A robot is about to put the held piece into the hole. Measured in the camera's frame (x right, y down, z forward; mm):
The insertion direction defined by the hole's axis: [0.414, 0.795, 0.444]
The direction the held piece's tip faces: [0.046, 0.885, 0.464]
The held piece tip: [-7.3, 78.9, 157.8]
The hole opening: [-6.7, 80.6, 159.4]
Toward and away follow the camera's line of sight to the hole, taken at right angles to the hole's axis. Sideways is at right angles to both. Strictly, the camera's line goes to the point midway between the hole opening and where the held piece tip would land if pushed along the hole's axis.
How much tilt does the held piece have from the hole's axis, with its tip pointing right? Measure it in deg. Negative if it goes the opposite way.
-19

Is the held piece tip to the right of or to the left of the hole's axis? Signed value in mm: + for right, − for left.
0.0

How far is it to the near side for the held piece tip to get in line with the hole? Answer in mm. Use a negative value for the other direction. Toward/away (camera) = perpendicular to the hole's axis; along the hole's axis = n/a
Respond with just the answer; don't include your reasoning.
-0.7
